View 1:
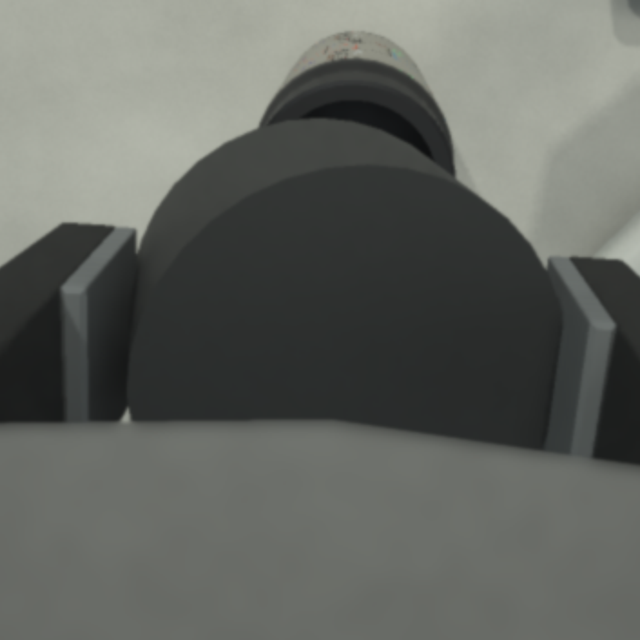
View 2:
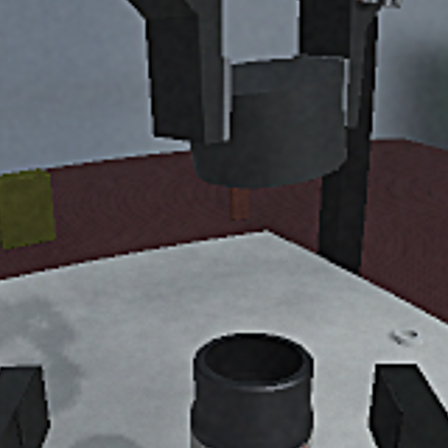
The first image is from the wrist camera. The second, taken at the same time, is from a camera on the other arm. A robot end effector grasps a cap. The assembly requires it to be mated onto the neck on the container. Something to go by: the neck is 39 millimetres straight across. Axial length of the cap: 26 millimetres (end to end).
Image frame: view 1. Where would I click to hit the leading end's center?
[312, 296]
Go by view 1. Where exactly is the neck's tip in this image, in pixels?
[352, 186]
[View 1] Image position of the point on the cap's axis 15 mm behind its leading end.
[335, 343]
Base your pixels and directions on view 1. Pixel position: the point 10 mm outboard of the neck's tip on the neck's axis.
[351, 198]
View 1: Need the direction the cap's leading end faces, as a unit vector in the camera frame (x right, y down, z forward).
[-0.19, -0.30, 0.94]
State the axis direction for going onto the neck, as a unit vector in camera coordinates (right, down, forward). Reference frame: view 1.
[0.03, -0.29, 0.96]
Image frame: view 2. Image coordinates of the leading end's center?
[270, 160]
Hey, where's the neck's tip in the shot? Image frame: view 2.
[253, 357]
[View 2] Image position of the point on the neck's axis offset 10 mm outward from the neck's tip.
[254, 329]
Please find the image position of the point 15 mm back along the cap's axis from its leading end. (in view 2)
[264, 111]
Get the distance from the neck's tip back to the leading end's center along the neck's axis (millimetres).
63.5 mm
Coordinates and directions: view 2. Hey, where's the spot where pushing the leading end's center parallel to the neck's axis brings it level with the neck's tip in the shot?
[263, 353]
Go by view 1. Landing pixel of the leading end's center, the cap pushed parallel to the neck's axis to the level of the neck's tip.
[328, 183]
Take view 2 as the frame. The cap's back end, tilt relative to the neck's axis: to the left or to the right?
Left
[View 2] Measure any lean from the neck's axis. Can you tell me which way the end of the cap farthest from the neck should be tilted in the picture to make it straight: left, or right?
Right
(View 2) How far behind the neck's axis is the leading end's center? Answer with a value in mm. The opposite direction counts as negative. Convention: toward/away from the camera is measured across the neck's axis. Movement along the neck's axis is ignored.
3.0
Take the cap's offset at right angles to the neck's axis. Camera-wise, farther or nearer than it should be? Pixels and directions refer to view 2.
Farther
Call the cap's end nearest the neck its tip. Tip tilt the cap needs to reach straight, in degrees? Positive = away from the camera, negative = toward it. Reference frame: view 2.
-9°
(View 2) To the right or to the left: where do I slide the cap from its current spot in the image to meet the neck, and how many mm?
To the left, 3.2 mm
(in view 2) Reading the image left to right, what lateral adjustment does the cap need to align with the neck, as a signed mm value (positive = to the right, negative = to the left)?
-3.2 mm
